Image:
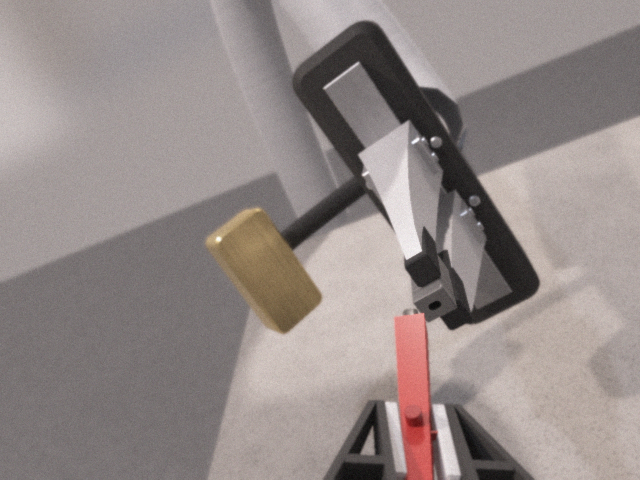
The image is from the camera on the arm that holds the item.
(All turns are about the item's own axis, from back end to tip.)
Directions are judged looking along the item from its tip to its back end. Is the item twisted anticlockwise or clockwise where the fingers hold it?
clockwise
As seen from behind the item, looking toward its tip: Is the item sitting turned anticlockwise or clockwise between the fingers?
anticlockwise
